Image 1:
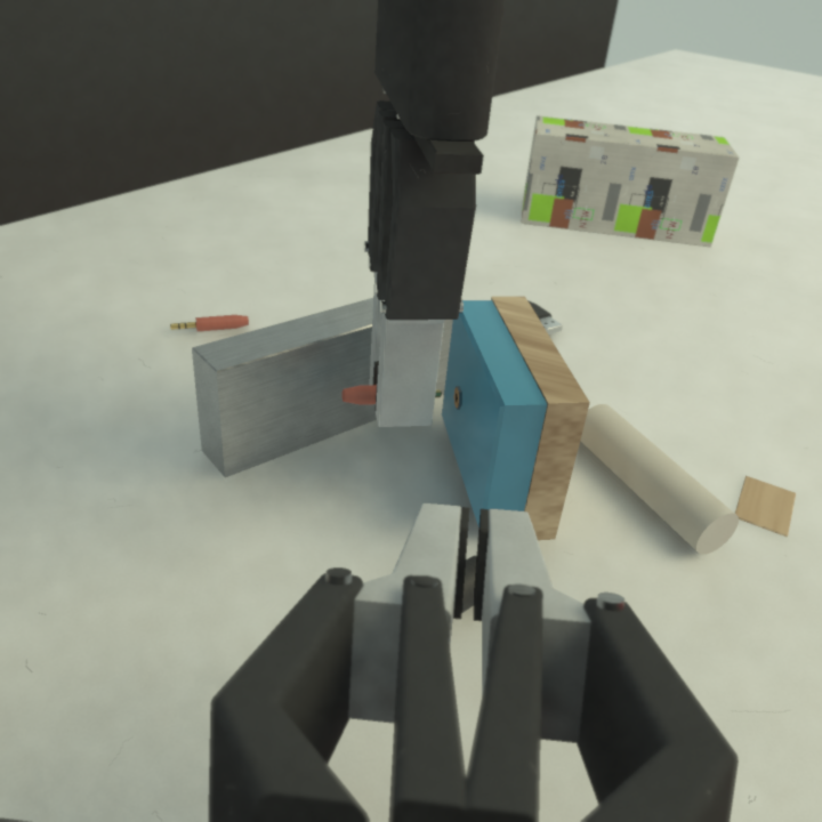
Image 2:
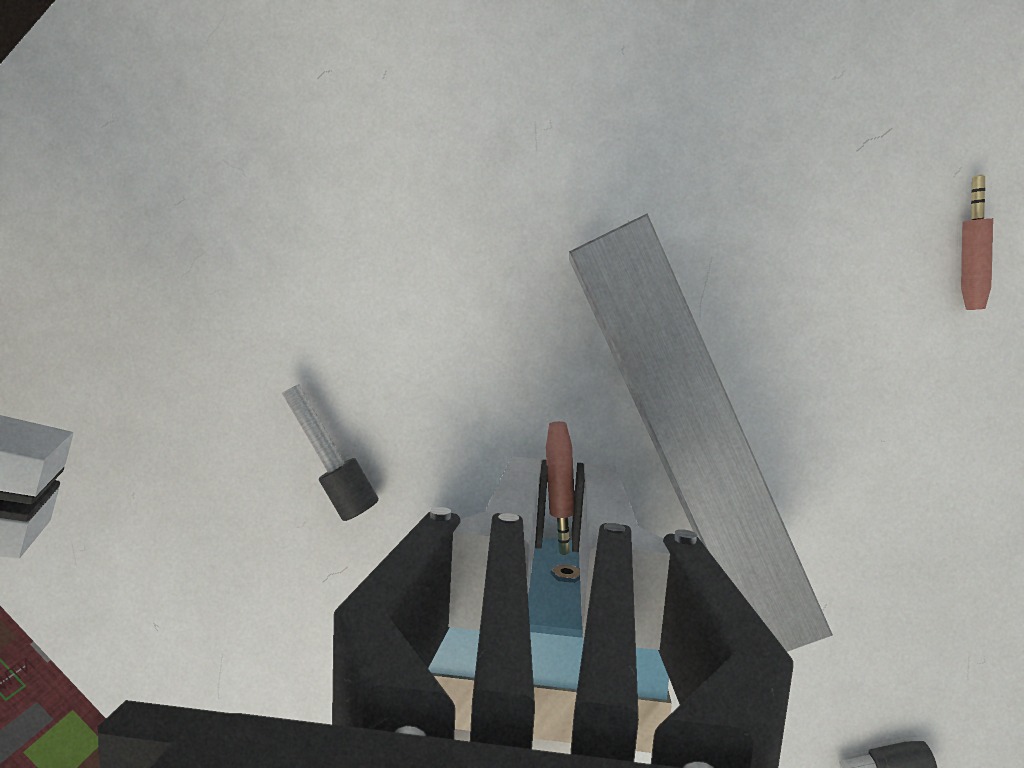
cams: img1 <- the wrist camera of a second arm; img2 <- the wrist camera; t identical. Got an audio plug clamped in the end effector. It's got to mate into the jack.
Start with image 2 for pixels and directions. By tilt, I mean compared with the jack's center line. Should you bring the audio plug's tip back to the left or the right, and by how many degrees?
The left, 7°
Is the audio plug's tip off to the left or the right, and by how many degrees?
The right, 7°
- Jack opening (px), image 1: (456, 397)
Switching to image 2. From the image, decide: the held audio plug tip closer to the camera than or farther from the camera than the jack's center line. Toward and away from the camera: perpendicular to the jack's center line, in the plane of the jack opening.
Closer
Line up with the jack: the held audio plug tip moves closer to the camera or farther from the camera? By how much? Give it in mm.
3.3 mm farther
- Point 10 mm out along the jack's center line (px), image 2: (569, 542)
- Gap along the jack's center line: 7.6 mm
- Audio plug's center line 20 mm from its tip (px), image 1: (396, 394)
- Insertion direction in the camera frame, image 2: [-0.06, 0.98, 0.16]
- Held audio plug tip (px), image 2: (564, 552)
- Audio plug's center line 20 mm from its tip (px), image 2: (561, 494)
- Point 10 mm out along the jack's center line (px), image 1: (433, 398)
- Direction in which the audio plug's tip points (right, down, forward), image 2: [0.07, 0.97, 0.24]
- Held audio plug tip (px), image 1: (440, 393)
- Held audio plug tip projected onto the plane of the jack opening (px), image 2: (562, 575)
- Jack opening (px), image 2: (566, 571)
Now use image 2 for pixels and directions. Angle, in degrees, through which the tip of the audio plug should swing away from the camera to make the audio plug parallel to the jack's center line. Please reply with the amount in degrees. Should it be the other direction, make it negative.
-5
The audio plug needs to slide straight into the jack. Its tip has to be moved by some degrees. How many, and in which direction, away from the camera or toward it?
5 degrees, toward the camera.
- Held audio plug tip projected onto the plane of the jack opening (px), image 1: (458, 393)
